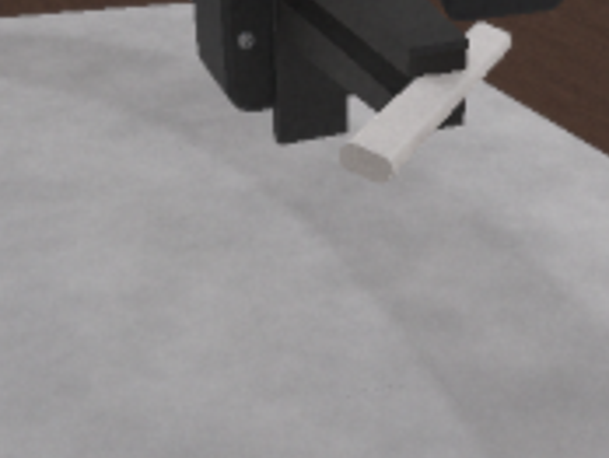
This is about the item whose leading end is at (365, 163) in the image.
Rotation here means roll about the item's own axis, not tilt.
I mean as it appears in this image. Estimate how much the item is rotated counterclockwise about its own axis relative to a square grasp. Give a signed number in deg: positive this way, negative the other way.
-15.8
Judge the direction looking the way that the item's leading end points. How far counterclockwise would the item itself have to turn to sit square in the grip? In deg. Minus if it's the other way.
-15.8
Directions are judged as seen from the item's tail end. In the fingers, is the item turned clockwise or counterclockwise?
Counterclockwise
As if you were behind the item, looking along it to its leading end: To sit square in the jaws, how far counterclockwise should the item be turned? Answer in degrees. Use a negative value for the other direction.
-15.8
